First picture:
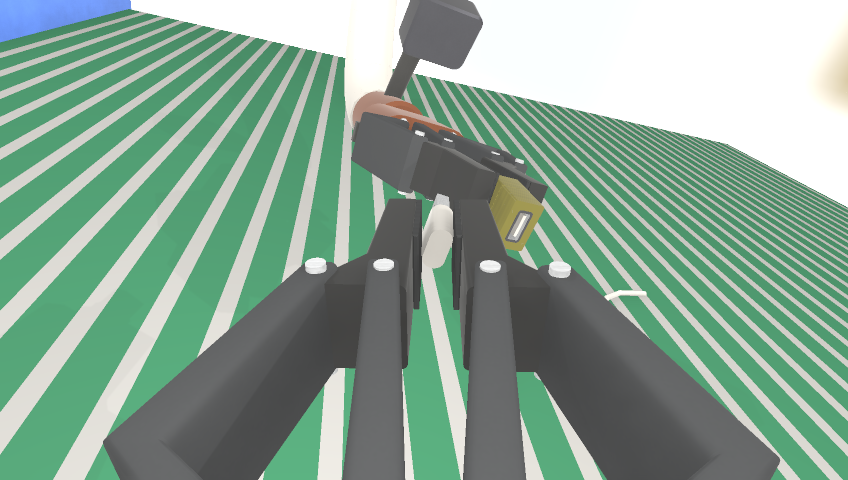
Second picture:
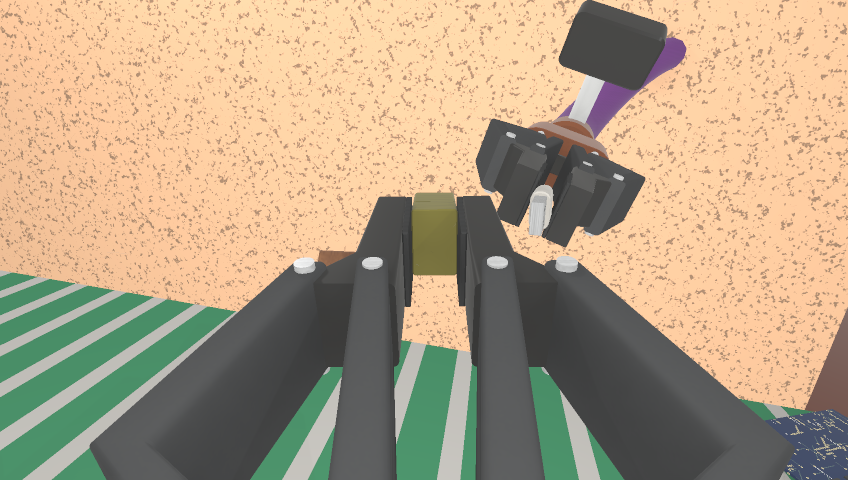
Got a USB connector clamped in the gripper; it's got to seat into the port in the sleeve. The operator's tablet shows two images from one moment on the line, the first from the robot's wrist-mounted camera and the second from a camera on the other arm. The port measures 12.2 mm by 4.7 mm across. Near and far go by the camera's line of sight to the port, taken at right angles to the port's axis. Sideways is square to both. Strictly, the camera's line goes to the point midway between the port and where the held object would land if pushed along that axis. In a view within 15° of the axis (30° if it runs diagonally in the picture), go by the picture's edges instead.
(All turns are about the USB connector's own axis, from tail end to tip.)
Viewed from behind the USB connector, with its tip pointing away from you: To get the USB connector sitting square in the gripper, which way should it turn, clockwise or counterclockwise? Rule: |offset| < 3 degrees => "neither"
counterclockwise

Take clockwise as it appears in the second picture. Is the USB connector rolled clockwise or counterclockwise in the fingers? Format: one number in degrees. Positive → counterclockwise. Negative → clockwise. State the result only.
18

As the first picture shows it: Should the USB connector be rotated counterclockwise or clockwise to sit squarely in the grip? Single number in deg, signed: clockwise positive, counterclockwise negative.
-18

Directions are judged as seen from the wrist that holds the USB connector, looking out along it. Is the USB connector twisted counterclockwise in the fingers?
no
